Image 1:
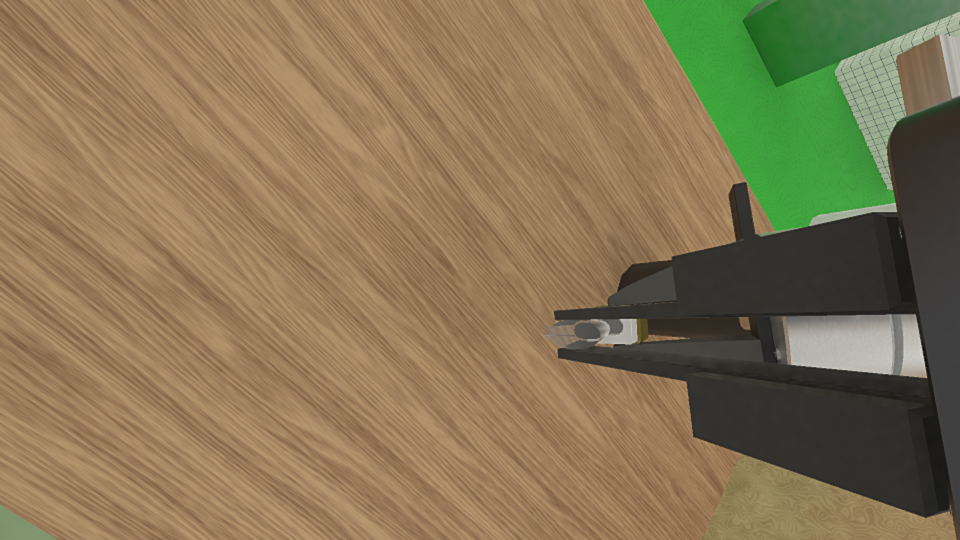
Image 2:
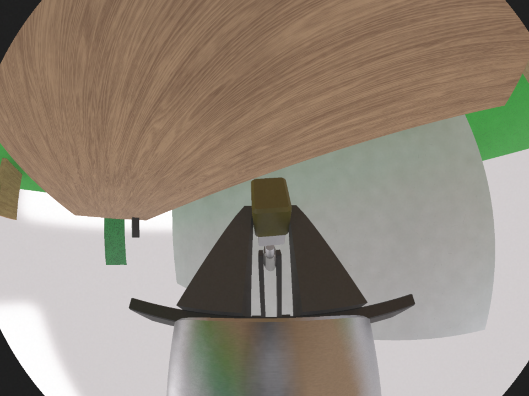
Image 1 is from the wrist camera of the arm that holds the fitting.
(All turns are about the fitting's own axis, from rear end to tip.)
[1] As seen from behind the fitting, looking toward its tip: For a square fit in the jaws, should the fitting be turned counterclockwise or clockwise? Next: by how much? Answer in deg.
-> 4 degrees counterclockwise

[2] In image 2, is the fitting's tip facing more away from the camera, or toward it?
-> toward

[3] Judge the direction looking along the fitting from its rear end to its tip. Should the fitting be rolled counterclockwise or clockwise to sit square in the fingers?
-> counterclockwise

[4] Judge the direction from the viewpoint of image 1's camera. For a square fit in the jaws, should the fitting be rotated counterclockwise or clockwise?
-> counterclockwise

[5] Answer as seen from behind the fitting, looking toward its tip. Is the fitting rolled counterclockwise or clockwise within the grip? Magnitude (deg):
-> 4 degrees clockwise

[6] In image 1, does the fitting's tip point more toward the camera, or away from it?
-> away
